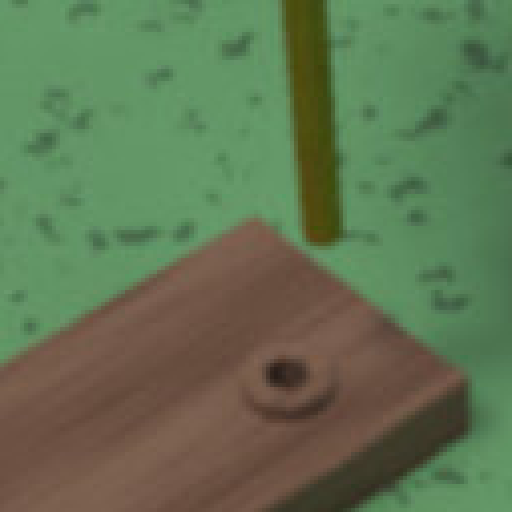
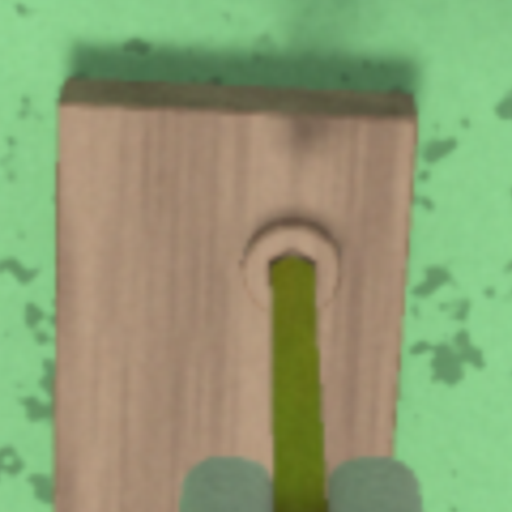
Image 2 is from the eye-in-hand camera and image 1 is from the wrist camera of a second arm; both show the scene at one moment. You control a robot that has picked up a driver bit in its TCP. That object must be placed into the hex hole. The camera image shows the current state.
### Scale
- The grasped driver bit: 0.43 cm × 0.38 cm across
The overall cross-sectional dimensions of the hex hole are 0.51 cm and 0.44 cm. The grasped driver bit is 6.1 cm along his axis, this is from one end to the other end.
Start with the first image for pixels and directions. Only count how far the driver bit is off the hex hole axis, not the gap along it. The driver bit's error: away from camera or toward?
Away from the camera.
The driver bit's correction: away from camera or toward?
Toward the camera.
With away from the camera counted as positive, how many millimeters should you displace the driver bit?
-3.8 mm
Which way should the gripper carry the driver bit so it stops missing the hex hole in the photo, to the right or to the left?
It should carry it to the left.
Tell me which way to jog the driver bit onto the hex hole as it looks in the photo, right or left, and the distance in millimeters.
Left, 4.1 millimeters
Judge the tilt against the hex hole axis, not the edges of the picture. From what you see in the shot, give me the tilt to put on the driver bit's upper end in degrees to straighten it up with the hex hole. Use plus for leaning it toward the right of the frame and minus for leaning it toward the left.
2°
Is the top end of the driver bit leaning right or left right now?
Left
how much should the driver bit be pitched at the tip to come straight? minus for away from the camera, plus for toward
+2°
